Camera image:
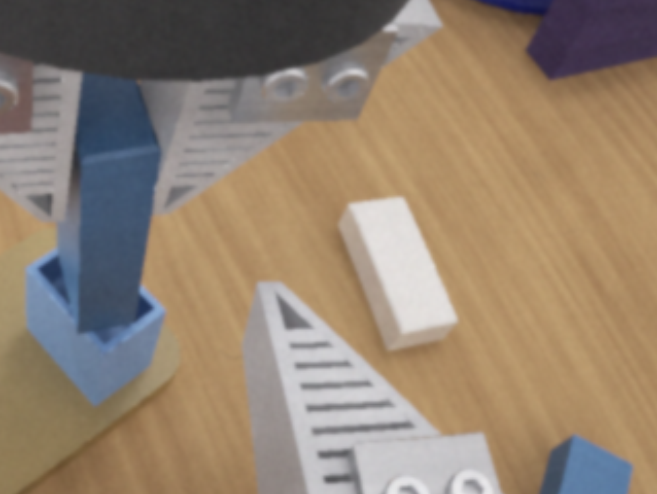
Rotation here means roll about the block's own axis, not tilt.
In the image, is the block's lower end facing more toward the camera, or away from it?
away
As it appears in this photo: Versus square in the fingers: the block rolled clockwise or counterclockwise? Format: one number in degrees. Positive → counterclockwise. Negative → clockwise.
6
